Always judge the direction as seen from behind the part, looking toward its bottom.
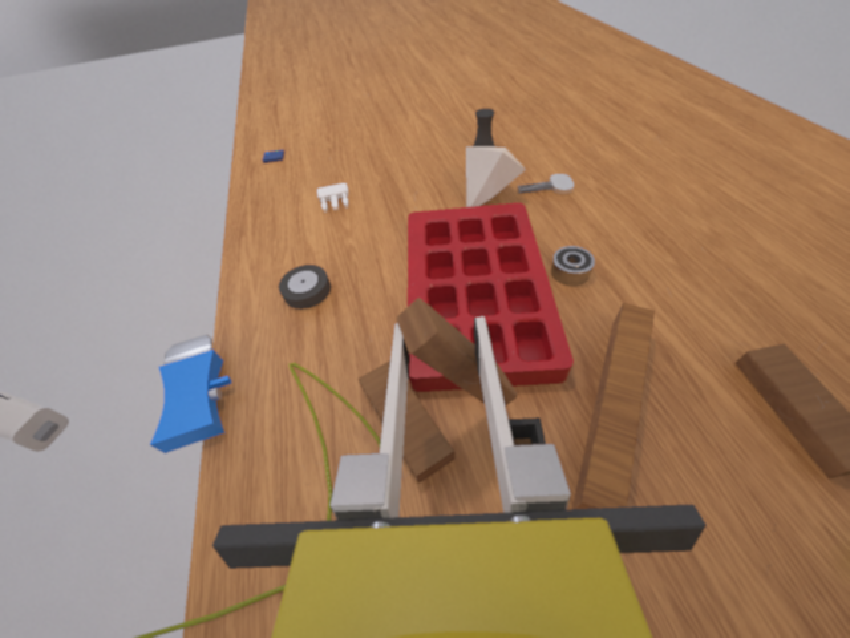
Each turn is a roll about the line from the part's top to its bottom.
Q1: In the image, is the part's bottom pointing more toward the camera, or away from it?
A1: away

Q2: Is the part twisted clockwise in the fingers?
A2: no

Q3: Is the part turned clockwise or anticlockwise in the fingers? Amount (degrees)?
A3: 20.4 degrees anticlockwise
